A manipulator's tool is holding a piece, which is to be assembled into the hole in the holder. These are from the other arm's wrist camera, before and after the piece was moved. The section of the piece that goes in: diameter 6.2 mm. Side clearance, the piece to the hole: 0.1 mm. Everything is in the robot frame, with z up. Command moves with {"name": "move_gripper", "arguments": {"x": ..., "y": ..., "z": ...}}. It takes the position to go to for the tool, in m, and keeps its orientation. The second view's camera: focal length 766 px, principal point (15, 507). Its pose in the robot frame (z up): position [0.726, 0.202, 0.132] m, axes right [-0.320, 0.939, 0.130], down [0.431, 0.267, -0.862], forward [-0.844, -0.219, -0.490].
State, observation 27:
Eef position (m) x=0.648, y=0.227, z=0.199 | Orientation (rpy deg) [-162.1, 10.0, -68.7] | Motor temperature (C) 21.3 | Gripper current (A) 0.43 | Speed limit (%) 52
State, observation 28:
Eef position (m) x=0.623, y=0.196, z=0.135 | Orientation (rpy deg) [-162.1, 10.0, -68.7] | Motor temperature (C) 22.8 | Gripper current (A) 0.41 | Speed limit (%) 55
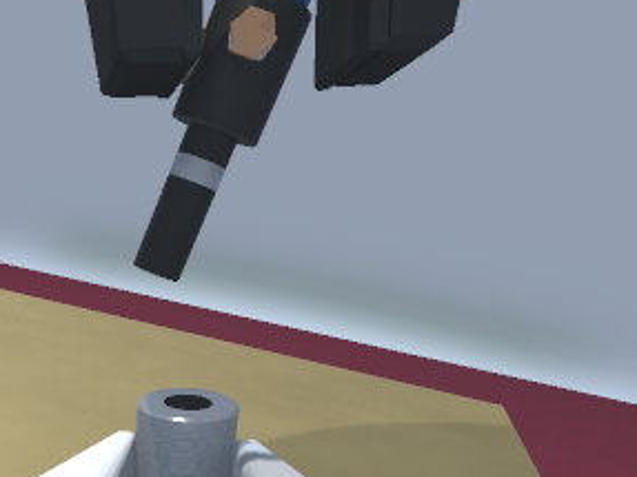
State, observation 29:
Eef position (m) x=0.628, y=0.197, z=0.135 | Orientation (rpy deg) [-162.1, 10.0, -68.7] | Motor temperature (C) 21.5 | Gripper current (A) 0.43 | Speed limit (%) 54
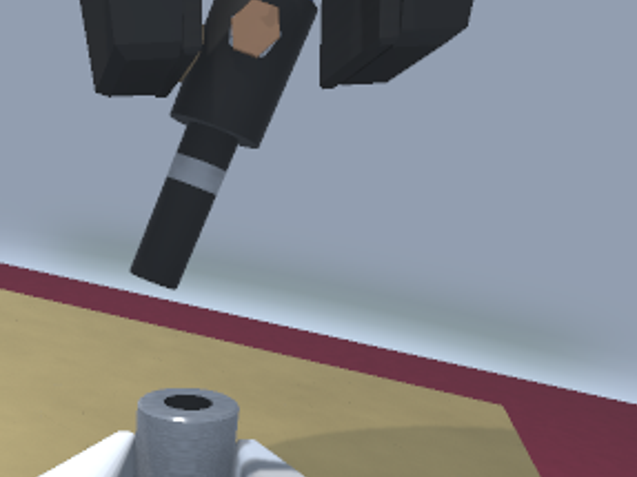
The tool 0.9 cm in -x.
{"name": "move_gripper", "arguments": {"x": 0.619, "y": 0.197, "z": 0.135}}
